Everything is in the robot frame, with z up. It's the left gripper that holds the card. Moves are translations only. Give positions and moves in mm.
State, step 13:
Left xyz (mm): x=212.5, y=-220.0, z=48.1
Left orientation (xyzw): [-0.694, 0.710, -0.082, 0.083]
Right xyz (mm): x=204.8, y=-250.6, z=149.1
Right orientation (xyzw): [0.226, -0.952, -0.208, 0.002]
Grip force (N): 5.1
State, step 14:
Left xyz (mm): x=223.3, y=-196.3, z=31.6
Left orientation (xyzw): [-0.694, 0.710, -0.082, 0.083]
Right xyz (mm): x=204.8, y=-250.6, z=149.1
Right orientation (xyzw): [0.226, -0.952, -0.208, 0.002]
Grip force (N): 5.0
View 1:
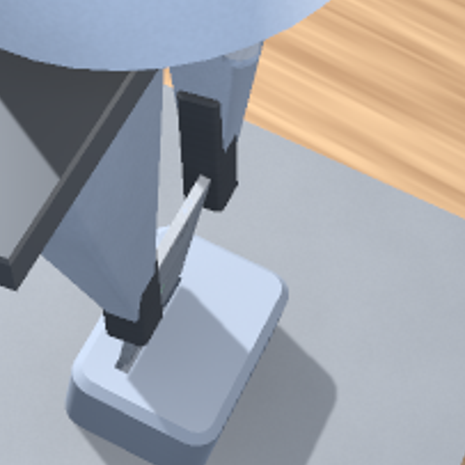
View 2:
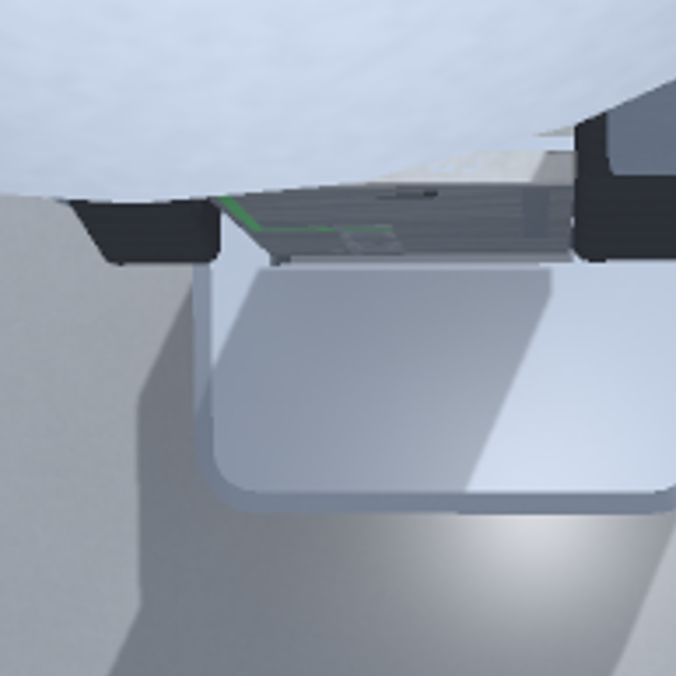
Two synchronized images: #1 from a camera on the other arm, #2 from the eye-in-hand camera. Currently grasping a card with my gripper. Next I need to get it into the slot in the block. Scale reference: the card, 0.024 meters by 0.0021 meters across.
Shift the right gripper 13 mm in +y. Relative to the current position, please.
x=0.0, y=13.0, z=0.0
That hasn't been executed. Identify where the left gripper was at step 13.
x=212.5, y=-220.0, z=48.1
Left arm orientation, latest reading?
[-0.694, 0.710, -0.082, 0.083]
